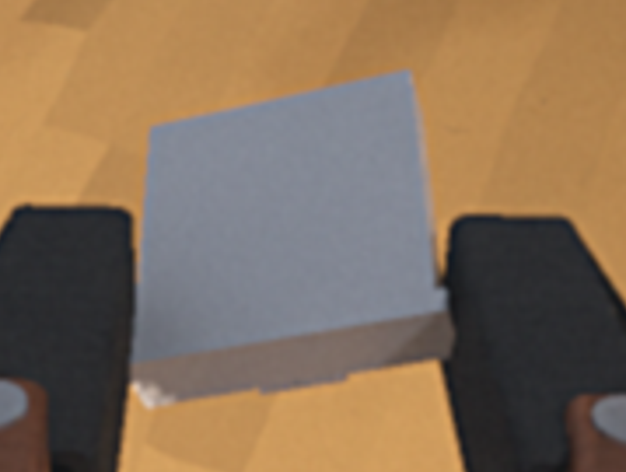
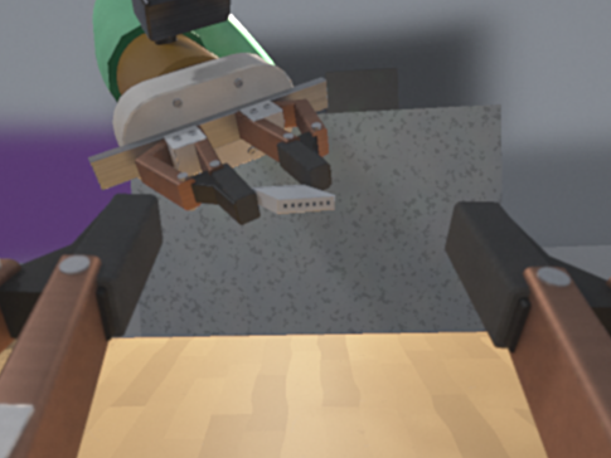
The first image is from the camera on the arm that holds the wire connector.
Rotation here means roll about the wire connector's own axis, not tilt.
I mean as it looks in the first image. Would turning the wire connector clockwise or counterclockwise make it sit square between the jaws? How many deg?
18 deg clockwise
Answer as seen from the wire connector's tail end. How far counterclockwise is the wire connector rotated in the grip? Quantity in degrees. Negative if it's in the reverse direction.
18
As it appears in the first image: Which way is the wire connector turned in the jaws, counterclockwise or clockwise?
counterclockwise
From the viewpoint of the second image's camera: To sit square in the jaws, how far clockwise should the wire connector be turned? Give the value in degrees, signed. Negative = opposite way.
-18
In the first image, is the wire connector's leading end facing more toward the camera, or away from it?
away
